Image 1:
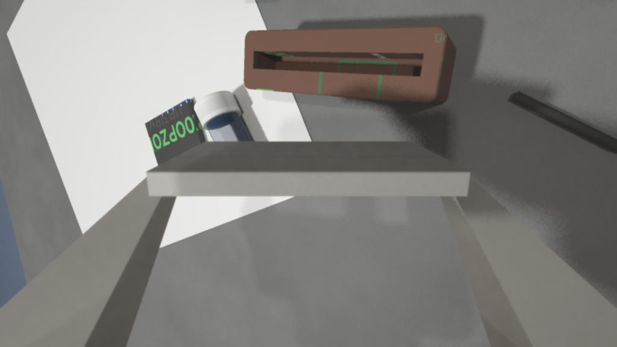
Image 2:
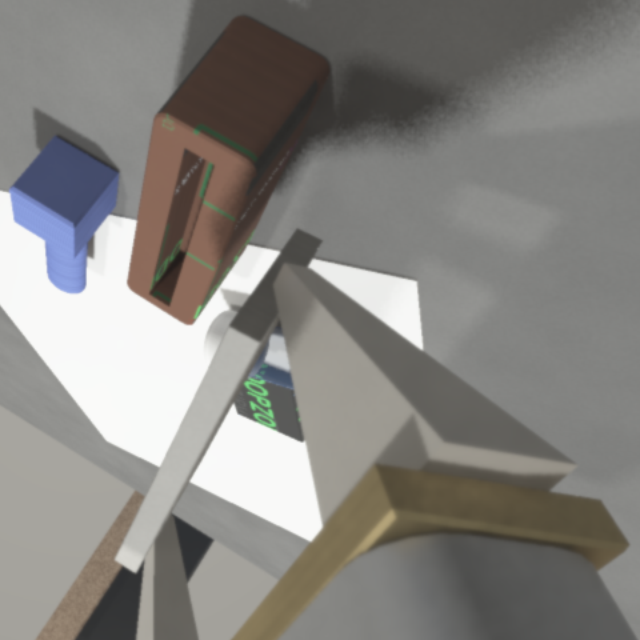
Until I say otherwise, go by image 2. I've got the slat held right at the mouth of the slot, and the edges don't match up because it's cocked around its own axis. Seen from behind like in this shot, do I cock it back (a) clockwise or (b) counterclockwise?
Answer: a

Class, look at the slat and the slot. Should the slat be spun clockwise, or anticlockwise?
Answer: clockwise

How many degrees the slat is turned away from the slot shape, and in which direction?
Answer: 4.4° counterclockwise

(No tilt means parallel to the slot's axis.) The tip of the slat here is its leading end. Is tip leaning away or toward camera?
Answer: away

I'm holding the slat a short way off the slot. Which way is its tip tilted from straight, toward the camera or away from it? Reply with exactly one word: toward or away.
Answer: away

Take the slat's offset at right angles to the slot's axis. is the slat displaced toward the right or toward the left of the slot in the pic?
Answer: toward the right

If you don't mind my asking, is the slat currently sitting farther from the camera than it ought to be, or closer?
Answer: closer

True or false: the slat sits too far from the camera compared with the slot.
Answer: False
